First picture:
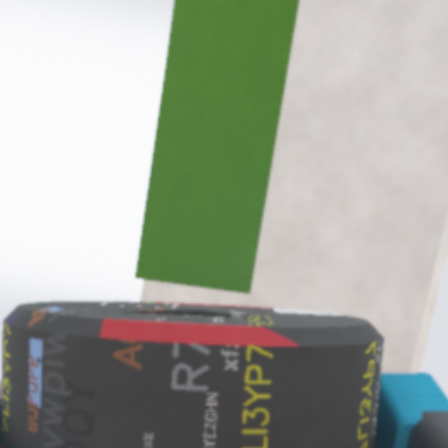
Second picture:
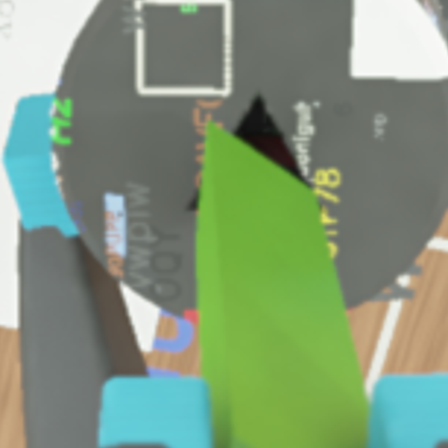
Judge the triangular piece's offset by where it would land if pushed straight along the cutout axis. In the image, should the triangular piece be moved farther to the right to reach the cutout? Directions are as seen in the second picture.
Yes
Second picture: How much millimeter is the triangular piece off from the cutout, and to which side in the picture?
2.0 mm to the left
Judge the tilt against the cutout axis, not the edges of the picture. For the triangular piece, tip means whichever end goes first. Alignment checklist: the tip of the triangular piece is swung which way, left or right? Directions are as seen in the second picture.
left
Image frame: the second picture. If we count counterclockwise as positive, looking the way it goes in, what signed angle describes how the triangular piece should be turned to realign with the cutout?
-25°
